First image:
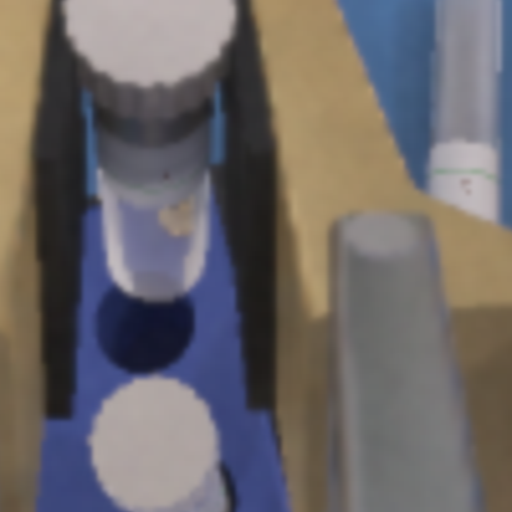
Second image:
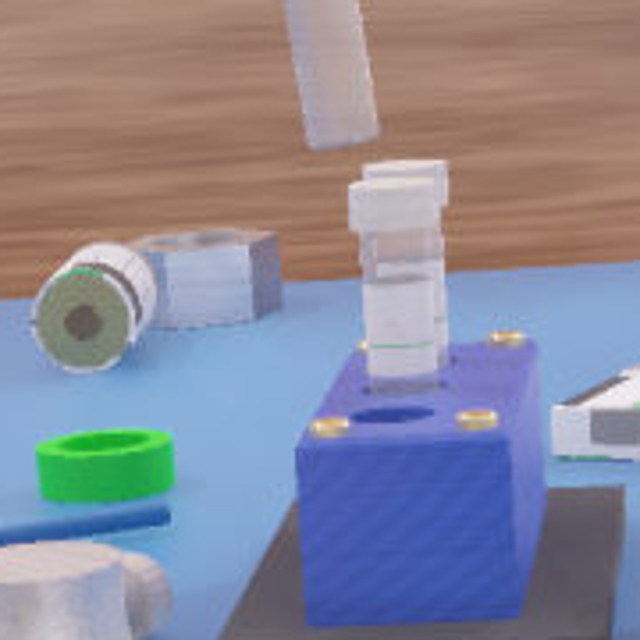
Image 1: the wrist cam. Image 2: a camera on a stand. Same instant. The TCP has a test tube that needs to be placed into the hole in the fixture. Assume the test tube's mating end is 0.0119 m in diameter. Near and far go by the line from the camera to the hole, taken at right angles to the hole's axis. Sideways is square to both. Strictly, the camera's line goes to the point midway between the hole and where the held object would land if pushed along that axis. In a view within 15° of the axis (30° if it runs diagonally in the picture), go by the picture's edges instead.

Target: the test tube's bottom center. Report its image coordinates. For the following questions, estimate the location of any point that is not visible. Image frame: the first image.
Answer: (156,253)
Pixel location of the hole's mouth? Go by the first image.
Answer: (145,321)
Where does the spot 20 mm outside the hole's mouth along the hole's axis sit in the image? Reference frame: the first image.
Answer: (127,277)
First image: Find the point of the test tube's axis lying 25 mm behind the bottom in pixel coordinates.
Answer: (154,174)
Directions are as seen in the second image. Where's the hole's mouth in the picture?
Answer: (391,415)
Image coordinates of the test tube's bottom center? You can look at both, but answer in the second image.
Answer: (344,142)
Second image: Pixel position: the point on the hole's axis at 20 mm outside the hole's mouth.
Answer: (383,294)
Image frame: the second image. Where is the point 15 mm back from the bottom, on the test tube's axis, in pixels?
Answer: (329,50)
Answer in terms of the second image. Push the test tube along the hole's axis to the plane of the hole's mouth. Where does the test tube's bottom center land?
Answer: (361,409)
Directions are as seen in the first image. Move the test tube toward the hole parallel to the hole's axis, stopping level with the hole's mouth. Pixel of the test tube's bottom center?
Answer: (192,356)
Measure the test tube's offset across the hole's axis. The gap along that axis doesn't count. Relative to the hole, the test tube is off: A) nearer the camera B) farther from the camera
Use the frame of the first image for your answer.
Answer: A
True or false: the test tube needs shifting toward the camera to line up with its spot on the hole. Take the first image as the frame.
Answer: False
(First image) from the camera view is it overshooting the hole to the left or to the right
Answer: to the right
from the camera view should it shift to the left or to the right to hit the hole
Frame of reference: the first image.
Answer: to the left
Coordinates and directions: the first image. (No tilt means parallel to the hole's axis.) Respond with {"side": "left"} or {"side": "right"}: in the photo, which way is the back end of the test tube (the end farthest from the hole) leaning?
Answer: {"side": "right"}
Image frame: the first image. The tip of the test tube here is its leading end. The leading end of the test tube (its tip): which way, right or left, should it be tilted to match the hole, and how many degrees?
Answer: Right, 6°
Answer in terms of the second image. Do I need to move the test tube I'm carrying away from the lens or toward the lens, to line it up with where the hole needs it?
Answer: I need to move it toward the lens.
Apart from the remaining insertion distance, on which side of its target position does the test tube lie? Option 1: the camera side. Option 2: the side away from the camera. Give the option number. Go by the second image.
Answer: 2
